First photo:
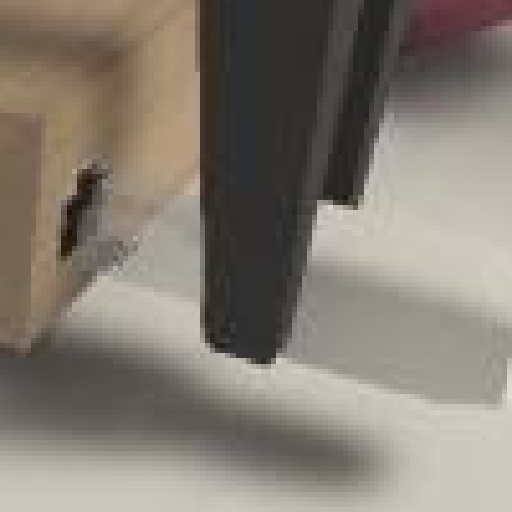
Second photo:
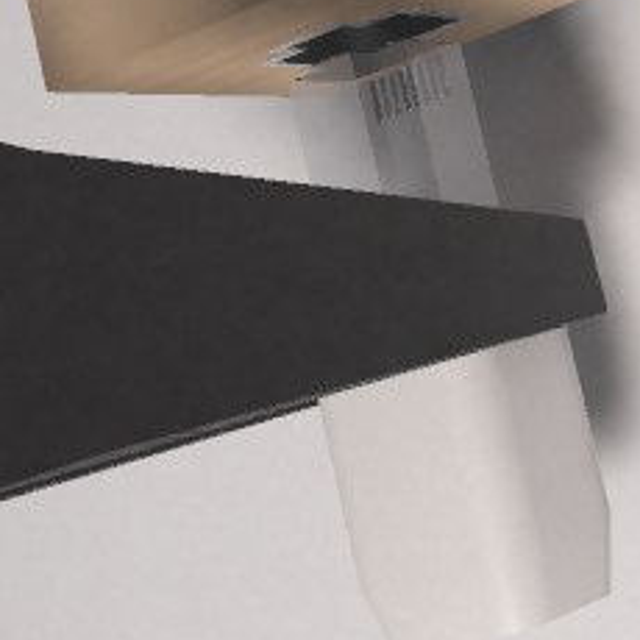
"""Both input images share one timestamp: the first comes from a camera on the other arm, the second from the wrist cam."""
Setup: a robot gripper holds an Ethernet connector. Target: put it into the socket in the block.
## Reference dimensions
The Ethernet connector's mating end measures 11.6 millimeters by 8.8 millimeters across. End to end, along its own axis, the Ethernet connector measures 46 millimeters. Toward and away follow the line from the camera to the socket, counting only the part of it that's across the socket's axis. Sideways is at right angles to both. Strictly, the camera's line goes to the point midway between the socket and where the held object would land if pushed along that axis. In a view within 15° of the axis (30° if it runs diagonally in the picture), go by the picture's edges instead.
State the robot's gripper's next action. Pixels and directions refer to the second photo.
It's lined up and straight, so guide it straight in.
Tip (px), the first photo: (95, 222)
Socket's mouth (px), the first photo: (82, 215)
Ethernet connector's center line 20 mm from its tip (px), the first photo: (271, 270)
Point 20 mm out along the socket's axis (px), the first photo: (256, 261)
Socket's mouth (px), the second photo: (369, 40)
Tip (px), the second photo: (374, 61)
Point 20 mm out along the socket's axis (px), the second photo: (426, 280)
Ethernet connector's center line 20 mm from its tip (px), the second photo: (430, 302)
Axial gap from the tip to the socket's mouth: 1.7 mm
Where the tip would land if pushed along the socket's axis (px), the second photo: (369, 41)
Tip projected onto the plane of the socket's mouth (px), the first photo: (81, 218)
